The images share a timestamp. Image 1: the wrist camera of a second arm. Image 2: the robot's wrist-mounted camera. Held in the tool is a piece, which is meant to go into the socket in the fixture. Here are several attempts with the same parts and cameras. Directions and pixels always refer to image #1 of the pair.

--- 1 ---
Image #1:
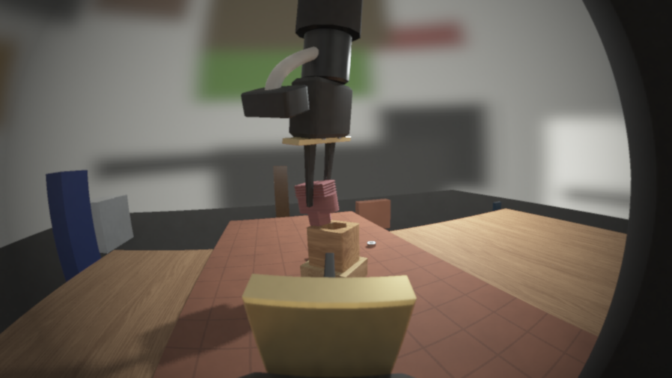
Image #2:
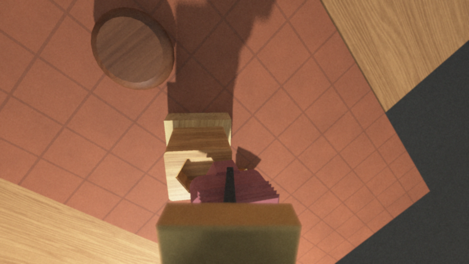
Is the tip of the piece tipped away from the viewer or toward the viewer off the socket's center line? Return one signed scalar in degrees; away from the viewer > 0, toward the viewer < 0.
2

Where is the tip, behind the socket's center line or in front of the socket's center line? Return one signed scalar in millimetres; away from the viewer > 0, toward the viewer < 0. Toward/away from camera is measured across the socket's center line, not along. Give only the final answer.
10

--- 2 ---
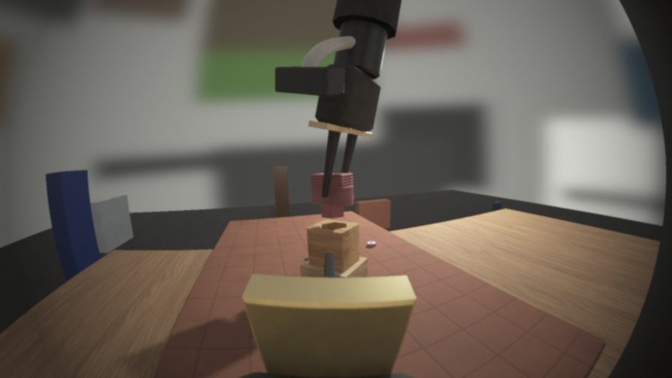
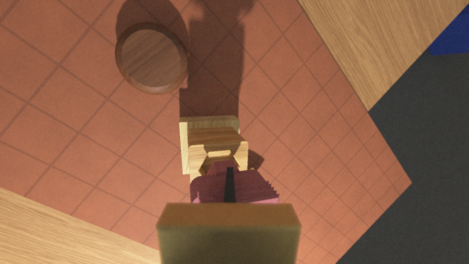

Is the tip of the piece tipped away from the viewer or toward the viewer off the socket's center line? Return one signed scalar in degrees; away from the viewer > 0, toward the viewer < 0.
0

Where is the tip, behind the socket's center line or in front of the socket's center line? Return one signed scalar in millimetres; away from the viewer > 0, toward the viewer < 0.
0

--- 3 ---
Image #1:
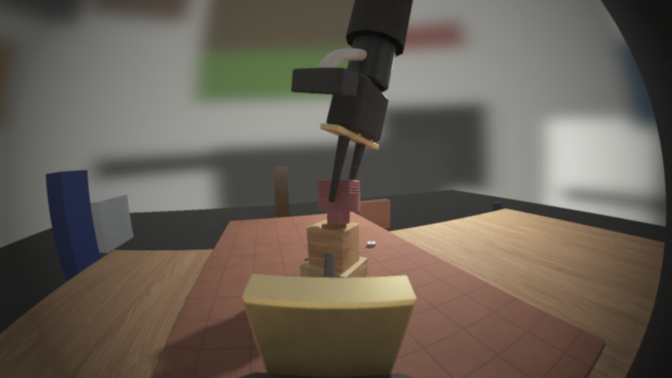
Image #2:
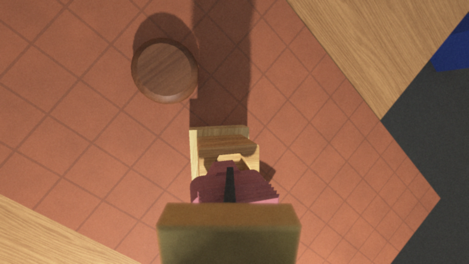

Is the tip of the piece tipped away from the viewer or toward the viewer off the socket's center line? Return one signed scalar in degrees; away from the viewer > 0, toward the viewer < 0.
-8

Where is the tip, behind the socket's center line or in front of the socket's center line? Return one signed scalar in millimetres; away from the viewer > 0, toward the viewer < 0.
-4

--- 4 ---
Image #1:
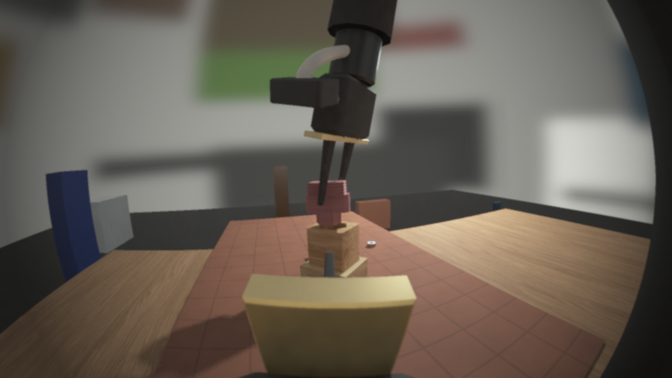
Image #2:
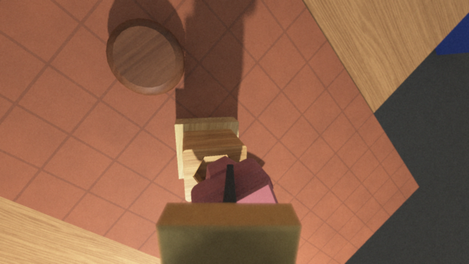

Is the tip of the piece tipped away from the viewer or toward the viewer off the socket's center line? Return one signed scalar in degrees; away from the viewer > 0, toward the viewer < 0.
0

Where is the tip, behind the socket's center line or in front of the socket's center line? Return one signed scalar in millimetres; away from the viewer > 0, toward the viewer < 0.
1

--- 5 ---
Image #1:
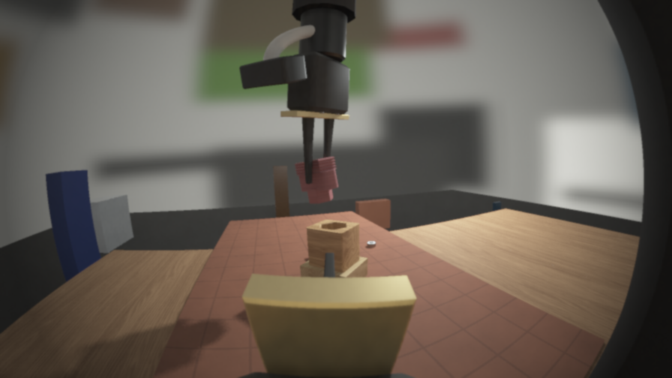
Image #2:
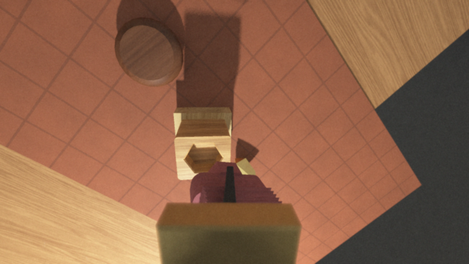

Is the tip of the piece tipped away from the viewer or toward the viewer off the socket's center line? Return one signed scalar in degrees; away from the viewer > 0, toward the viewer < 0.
1

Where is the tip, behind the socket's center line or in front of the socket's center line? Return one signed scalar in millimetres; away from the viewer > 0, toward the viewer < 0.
8
